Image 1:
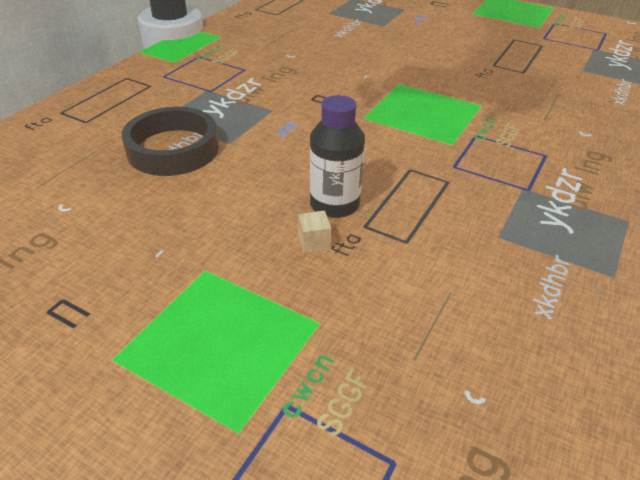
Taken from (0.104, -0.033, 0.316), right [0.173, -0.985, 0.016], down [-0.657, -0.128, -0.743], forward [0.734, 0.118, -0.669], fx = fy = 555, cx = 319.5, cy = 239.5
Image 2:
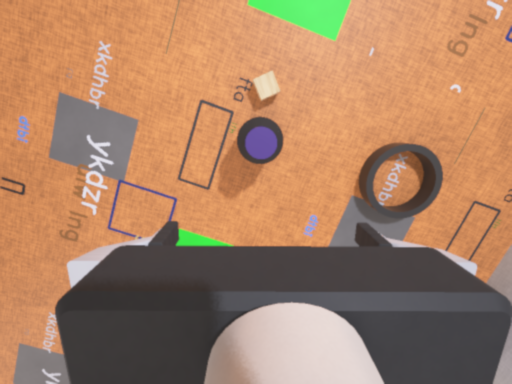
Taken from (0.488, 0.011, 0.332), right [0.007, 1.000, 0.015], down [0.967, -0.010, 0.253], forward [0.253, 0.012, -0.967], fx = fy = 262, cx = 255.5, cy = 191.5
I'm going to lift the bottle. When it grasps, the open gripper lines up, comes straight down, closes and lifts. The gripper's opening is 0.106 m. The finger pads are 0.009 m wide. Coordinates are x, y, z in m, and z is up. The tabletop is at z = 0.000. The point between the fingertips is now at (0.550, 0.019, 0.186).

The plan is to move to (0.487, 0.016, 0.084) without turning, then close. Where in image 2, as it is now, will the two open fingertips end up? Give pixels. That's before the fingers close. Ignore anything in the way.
(199, 121) and (315, 123)

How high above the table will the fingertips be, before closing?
0.084 m

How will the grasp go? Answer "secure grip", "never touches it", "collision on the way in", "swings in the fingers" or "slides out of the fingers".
slides out of the fingers

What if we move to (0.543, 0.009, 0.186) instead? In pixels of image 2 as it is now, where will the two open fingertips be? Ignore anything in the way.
(161, 219) and (339, 220)

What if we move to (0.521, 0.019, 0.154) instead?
(188, 172) and (341, 173)

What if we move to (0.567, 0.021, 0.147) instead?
(196, 230) and (335, 231)

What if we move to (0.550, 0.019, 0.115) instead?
(201, 197) and (323, 199)

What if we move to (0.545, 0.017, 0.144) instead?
(190, 201) and (331, 202)

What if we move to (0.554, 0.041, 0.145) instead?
(222, 213) and (362, 214)

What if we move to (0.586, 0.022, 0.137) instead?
(202, 247) and (332, 248)

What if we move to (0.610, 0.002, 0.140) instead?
(178, 276) and (306, 276)
